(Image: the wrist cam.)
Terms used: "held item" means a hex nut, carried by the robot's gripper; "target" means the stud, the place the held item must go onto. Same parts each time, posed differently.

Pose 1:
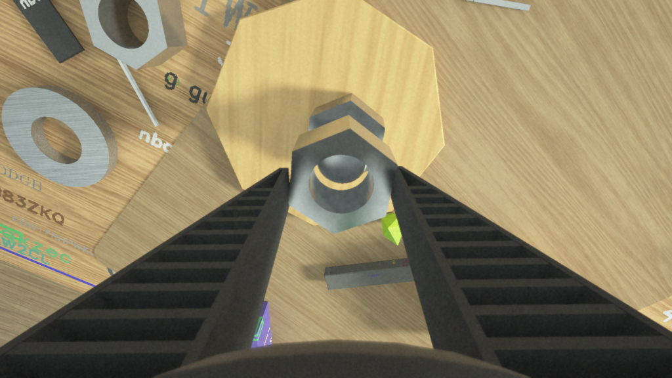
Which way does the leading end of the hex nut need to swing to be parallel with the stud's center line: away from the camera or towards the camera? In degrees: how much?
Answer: Towards, 2°

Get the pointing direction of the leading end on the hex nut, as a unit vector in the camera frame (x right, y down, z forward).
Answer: [0.00, -0.43, 0.90]

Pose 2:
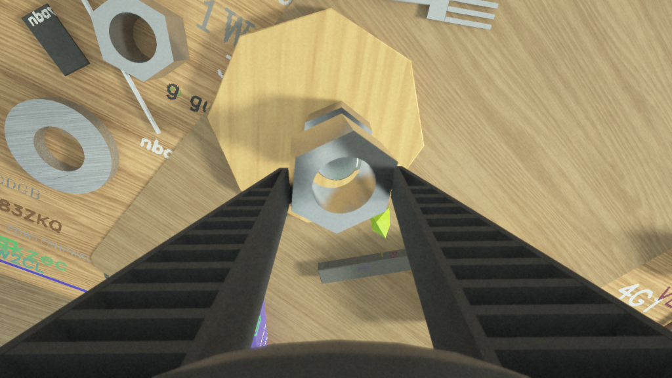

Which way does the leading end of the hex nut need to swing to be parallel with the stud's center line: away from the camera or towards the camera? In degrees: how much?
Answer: Away, 4°

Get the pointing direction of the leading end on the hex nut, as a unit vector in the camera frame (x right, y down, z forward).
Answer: [-0.21, -0.48, 0.85]

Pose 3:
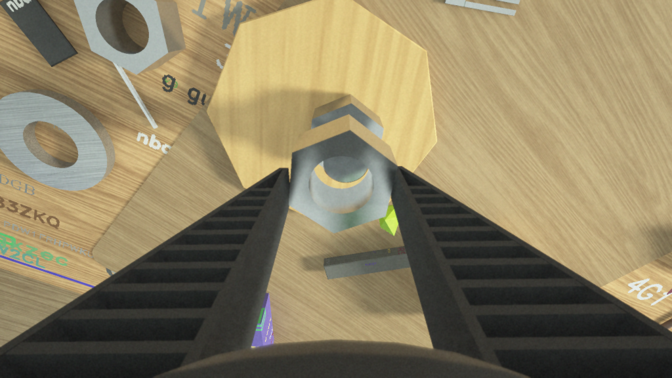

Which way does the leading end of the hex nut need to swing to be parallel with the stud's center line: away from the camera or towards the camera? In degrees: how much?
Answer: Towards, 2°

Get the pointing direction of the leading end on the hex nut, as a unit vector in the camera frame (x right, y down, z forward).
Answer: [0.00, -0.46, 0.89]

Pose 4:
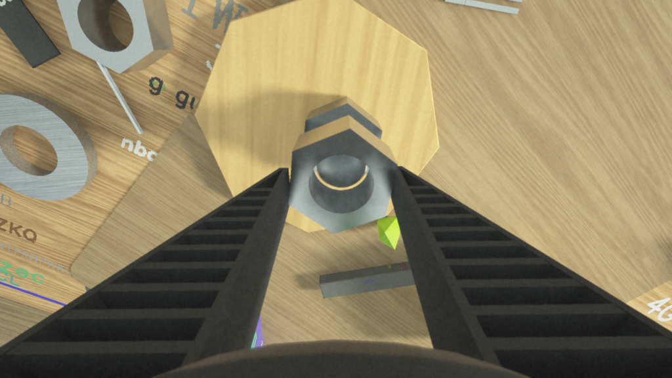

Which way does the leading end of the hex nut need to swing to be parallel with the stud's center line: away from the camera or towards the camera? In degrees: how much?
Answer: 0°

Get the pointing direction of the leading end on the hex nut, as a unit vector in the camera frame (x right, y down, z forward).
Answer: [0.00, -0.43, 0.90]

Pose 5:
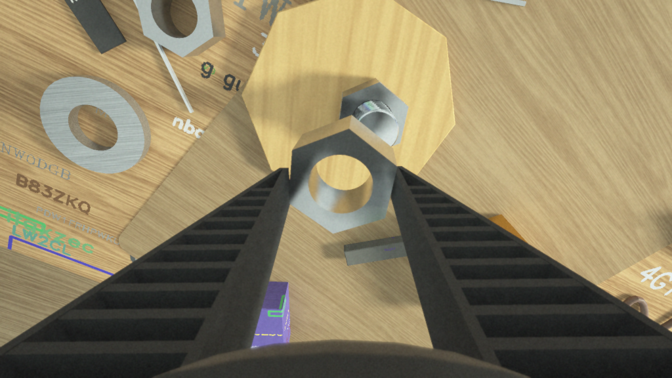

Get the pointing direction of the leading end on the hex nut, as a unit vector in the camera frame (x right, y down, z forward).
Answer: [0.08, -0.43, 0.90]

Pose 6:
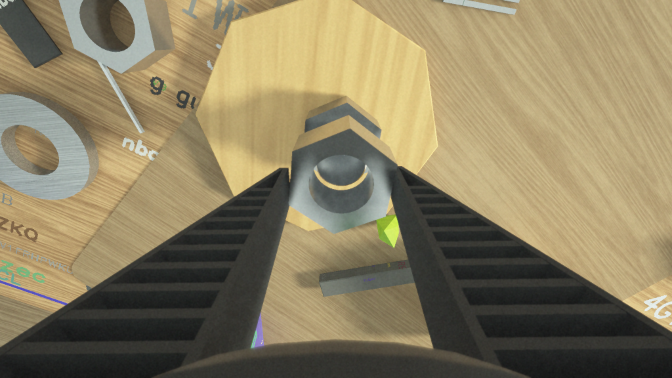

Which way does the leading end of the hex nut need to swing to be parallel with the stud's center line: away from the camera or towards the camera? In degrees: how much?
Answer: 0°

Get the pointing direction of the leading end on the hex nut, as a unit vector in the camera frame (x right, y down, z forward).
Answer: [0.00, -0.43, 0.90]

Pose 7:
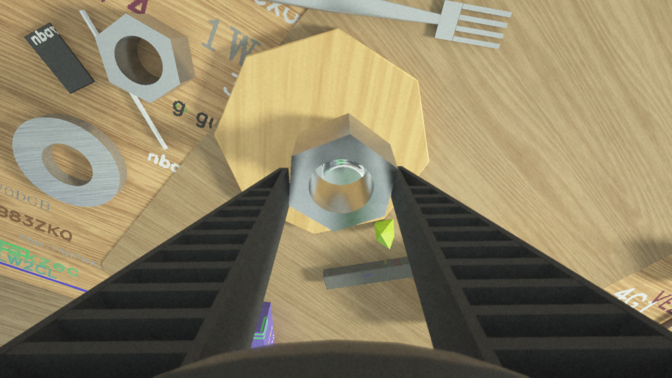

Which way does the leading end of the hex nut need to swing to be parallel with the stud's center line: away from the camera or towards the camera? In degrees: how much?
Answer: Away, 5°

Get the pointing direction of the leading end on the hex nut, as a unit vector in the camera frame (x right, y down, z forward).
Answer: [0.00, -0.54, 0.84]

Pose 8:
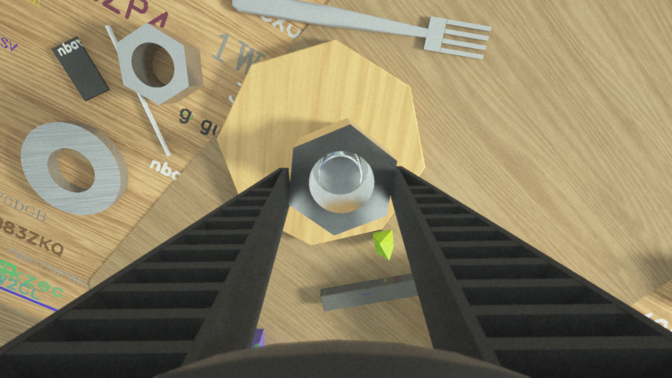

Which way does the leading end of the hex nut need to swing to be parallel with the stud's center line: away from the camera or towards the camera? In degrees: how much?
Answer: 0°

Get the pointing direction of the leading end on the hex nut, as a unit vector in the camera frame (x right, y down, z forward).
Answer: [-0.02, -0.31, 0.95]
